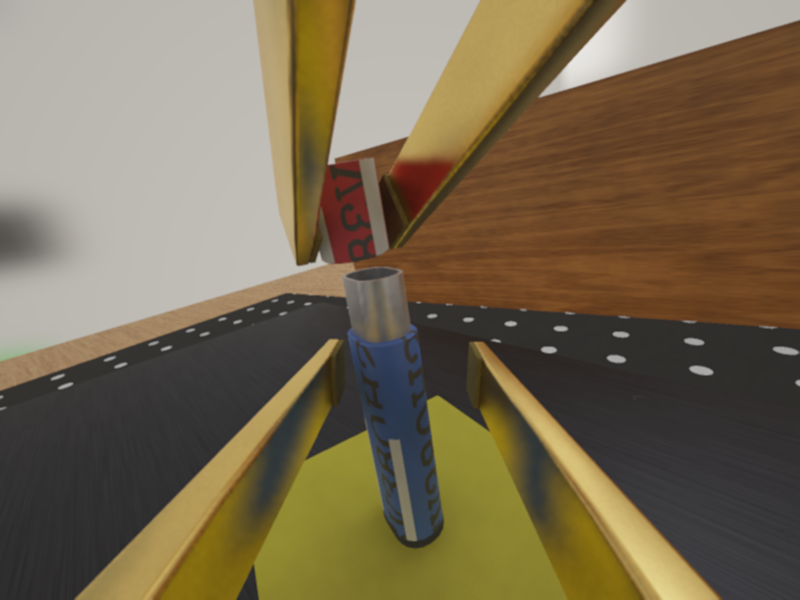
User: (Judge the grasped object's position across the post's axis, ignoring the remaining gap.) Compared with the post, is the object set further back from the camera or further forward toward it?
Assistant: Further back
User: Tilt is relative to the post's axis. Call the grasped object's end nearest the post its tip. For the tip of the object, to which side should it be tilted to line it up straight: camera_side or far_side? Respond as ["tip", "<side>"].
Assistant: ["tip", "camera_side"]
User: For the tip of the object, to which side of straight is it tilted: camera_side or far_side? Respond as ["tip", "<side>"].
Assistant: ["tip", "far_side"]
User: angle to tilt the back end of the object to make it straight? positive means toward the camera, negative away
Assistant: -8°
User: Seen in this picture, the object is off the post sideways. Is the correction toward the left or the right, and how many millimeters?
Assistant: Toward the right, 3.9 mm
